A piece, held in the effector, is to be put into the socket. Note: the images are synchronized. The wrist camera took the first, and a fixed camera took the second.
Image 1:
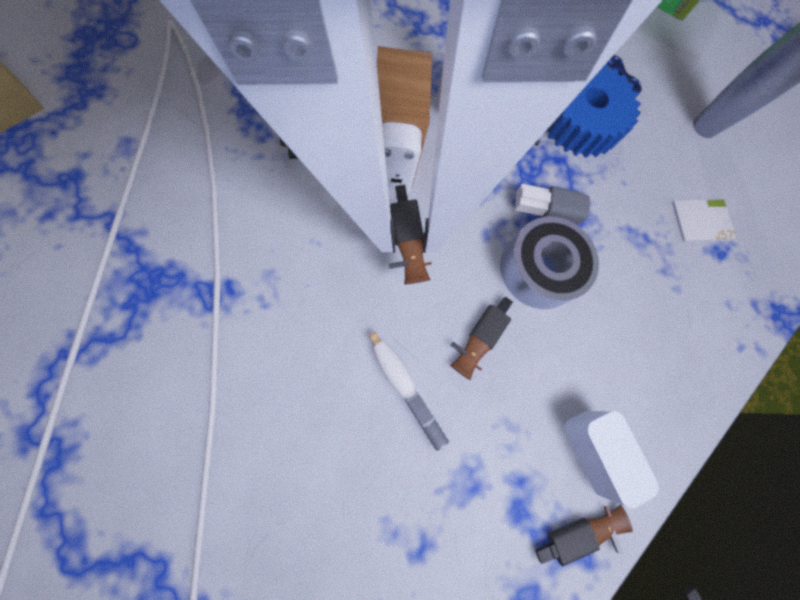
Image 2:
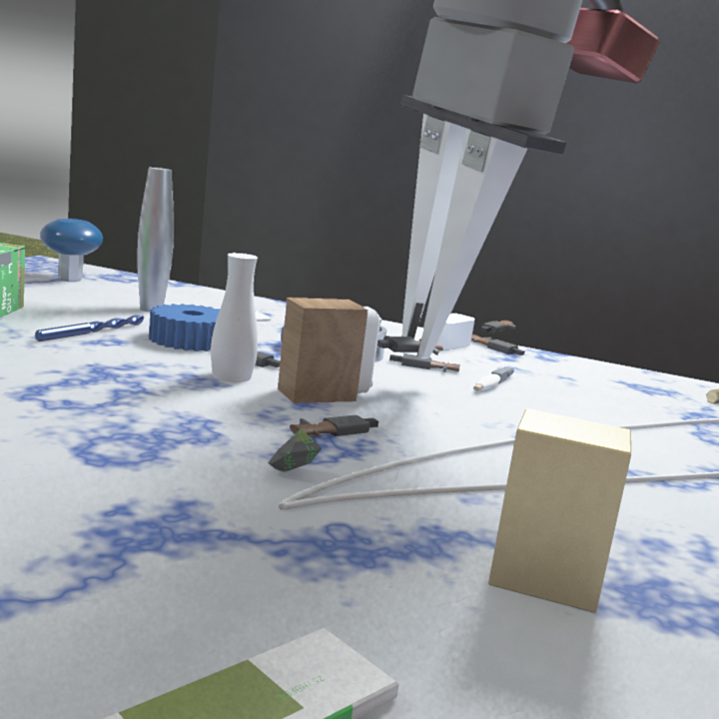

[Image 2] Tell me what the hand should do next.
Swing the piece's tail end 14 degrees closer to the camera, pivoting on its leading end. Roll it 9 degrees clockwise, as seen from its tail end. Shift the piece 6.7 mm down in the image and 0.6 mm farther from the camera. Then guide it straight in.
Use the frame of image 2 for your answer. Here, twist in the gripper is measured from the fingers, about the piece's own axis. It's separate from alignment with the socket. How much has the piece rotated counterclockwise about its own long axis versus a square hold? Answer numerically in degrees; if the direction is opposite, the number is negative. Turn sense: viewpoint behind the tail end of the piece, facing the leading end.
1
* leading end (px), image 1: (400, 186)
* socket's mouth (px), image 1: (396, 180)
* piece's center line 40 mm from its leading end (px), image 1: (415, 273)
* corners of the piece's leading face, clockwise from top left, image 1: (394, 185), (405, 183), (405, 186), (395, 188)
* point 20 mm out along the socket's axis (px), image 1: (394, 220)
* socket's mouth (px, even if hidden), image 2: (367, 356)
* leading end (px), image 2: (378, 343)
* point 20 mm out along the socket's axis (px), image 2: (400, 356)
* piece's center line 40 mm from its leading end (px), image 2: (431, 345)
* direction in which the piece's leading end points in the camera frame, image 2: [-0.76, -0.01, -0.65]
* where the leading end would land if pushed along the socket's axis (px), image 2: (367, 343)
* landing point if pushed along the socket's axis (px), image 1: (400, 172)
